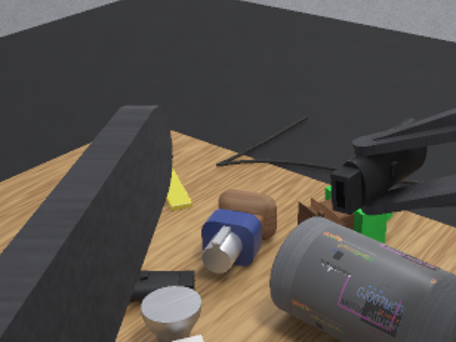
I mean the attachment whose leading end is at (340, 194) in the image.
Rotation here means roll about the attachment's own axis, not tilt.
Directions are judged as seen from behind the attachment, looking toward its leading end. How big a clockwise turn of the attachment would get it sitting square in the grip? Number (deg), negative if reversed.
+4
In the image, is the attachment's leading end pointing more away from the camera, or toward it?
toward
